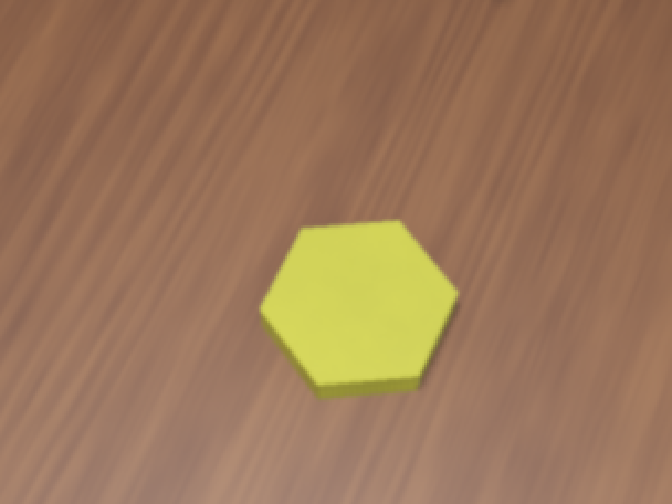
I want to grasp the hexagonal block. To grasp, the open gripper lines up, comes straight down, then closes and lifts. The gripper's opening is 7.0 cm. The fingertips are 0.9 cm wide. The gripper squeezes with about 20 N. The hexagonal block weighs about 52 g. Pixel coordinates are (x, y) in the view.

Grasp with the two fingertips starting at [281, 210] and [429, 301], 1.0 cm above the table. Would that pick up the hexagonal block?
No
